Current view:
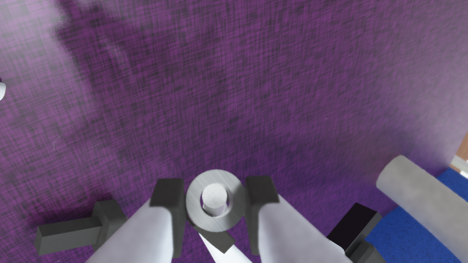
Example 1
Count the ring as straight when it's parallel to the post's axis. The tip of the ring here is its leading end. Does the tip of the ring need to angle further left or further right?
Further right
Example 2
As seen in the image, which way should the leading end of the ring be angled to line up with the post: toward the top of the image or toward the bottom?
bottom
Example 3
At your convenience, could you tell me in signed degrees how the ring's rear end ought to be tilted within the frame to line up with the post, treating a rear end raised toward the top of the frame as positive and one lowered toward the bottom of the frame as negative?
+8°
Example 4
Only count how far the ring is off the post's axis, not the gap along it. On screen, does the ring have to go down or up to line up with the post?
Up
